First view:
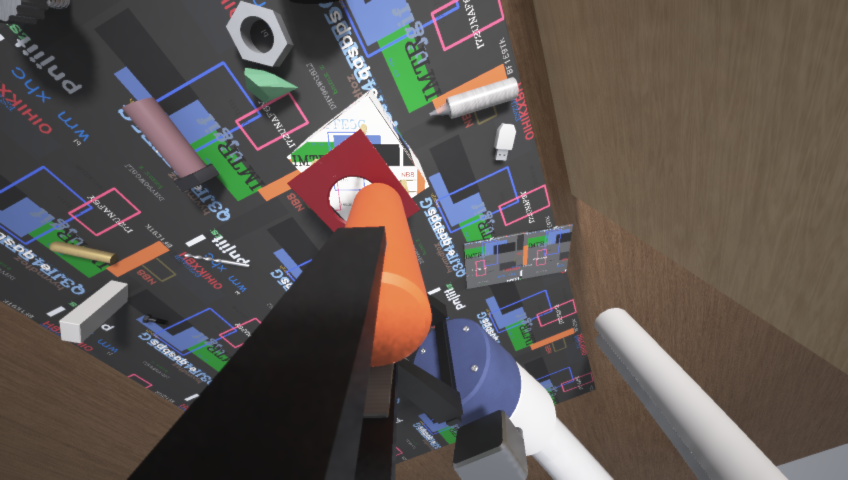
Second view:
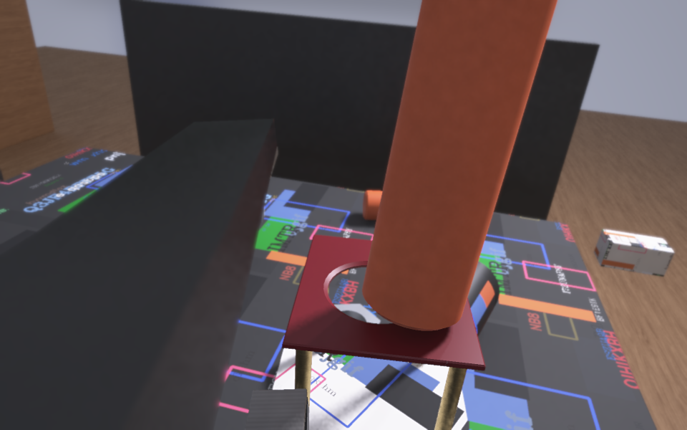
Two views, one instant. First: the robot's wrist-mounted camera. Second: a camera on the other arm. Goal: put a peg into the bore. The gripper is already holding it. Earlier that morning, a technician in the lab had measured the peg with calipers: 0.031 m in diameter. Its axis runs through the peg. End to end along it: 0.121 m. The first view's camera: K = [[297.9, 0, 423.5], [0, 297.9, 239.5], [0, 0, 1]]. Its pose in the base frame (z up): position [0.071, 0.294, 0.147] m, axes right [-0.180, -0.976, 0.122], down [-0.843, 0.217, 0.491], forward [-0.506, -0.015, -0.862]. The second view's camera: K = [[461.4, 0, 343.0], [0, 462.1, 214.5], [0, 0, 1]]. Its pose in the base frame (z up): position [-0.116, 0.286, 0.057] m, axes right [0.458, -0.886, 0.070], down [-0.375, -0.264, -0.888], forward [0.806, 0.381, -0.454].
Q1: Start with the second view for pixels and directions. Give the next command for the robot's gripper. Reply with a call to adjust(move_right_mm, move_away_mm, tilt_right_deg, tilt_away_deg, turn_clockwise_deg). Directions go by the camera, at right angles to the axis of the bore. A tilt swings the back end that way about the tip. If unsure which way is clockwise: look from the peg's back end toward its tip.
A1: adjust(-11.5, 9.1, -4, -7, 0)
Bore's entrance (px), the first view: (355, 201)
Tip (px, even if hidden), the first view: (378, 206)
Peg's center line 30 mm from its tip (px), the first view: (377, 221)
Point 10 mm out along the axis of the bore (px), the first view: (353, 207)
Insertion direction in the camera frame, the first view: [-0.12, -0.49, 0.86]
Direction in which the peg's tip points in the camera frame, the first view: [-0.13, -0.37, 0.92]
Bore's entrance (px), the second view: (375, 289)
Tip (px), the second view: (410, 304)
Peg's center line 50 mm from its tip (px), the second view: (450, 145)
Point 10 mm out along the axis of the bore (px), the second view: (378, 264)
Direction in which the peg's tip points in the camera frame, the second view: [-0.16, 0.92, 0.36]
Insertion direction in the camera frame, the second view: [-0.07, 0.89, 0.45]
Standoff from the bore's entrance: 3.3 mm
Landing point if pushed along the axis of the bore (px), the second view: (408, 312)
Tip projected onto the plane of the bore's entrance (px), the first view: (378, 204)
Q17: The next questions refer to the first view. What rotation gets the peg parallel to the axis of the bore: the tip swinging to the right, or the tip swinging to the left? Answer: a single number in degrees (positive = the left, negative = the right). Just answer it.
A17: 0.8
